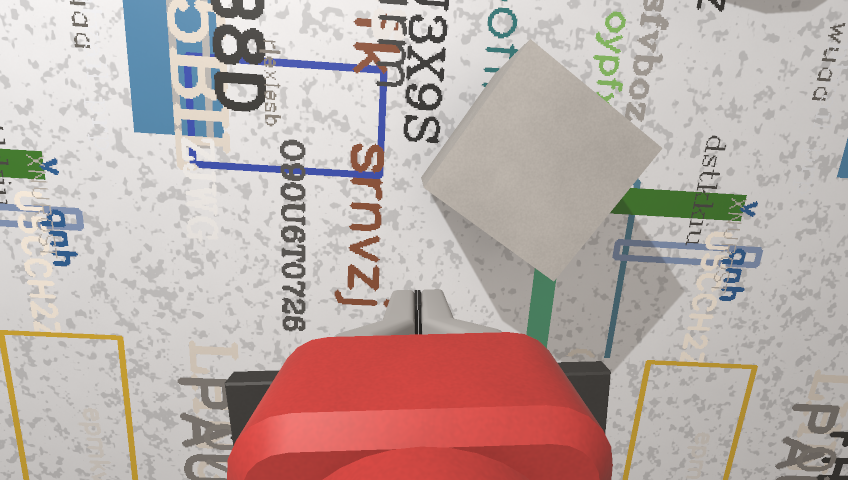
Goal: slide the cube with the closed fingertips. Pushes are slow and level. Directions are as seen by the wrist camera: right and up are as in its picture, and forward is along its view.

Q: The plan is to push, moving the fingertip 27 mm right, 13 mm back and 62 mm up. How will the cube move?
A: It slides, and turns clockwise by about 30° (seen from above).
